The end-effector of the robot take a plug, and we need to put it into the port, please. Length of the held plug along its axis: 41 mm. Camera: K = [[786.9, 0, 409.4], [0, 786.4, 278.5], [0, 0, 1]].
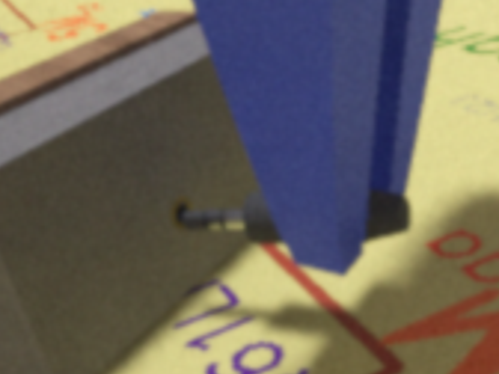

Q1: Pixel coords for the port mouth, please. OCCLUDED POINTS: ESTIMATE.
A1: [182, 213]
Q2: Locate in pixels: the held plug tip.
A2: [186, 220]
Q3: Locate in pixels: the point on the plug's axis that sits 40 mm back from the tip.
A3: [398, 214]
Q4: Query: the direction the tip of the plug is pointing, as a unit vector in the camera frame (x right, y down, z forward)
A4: [-0.95, 0.00, 0.31]
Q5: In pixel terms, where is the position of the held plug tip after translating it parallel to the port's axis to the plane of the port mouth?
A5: [170, 218]
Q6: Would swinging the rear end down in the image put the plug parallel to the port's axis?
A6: Yes
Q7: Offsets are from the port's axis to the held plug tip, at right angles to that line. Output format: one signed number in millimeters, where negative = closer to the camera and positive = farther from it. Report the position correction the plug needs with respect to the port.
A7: 3.1
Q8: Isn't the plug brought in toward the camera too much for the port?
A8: Yes
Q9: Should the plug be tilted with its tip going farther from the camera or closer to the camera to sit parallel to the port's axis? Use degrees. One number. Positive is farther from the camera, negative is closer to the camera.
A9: +4
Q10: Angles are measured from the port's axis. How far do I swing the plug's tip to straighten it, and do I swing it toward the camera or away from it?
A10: 4°, away from the camera
